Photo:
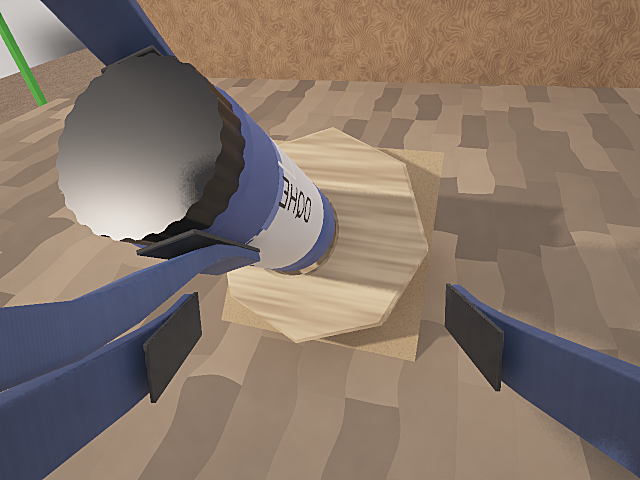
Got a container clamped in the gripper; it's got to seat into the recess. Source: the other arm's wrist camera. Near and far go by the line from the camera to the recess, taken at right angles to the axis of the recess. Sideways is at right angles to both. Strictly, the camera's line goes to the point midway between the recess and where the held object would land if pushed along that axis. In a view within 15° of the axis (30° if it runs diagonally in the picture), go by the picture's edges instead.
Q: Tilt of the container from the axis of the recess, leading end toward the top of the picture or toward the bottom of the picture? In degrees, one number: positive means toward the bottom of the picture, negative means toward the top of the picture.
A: 0
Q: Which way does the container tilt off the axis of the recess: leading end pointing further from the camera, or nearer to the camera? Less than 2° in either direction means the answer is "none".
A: none
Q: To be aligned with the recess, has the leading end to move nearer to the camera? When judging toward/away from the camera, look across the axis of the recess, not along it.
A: No
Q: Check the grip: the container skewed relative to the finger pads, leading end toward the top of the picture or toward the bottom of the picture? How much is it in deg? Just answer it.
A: 0°
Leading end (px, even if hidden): (291,225)
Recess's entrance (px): (291,230)
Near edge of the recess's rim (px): (330,250)
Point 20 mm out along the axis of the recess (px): (279,224)
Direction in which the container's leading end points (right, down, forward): [0.24, 0.13, 0.96]
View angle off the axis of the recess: 21°
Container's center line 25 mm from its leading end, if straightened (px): (274,217)
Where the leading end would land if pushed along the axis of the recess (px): (296,228)
